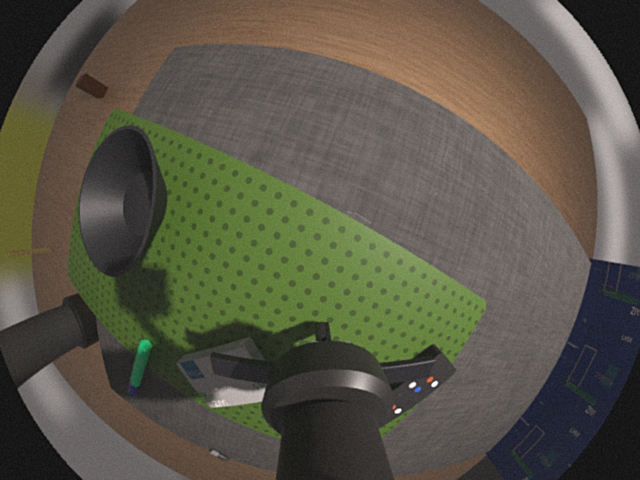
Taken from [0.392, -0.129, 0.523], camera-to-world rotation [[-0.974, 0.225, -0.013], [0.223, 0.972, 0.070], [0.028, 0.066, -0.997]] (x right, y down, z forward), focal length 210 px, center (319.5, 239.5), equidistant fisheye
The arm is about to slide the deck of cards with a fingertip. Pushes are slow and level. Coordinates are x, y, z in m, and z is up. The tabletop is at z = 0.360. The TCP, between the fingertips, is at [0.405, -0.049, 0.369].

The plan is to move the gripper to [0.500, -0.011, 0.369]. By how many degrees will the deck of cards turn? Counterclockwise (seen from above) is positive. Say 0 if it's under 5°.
0
